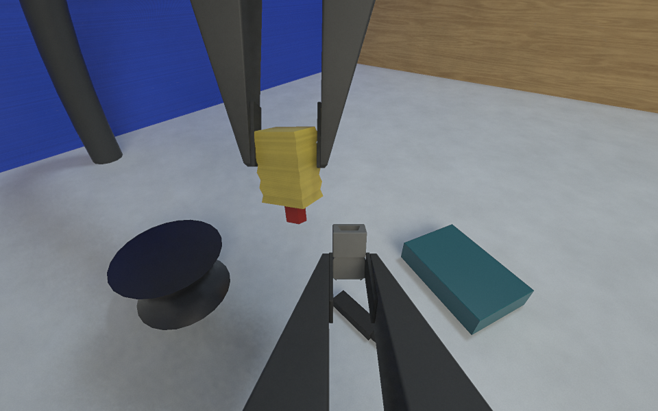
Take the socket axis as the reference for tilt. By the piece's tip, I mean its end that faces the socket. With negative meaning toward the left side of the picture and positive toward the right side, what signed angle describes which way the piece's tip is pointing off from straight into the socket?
+4.1°

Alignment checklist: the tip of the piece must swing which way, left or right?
left

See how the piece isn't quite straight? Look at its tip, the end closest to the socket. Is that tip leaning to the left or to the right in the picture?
Right

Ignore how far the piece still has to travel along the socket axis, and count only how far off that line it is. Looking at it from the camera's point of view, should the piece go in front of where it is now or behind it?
front

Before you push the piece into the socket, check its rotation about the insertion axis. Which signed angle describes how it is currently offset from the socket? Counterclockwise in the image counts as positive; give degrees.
-29.1°

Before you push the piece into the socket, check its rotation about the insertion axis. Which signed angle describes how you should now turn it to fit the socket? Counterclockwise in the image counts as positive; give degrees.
+29.1°

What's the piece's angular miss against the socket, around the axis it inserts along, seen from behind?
29.1 degrees clockwise

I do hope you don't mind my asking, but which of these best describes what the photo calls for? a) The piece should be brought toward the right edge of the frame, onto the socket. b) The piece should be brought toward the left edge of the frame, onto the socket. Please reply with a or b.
a
